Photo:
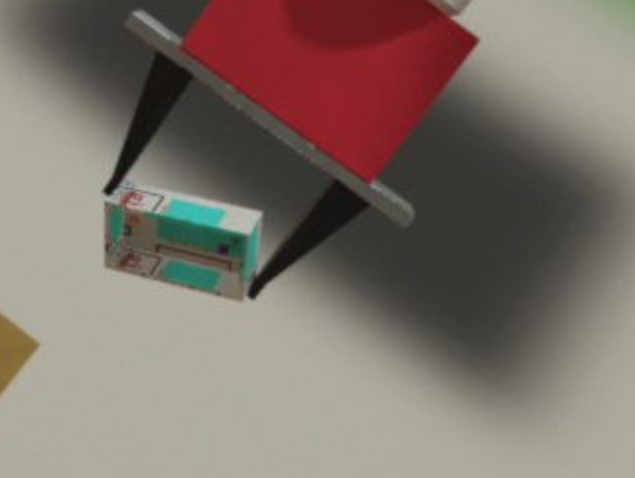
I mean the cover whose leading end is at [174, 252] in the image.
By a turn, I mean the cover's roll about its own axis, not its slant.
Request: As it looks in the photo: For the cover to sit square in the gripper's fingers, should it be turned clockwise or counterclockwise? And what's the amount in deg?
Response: Clockwise, 28 degrees

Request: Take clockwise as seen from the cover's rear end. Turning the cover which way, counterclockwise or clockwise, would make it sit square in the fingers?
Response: Counterclockwise
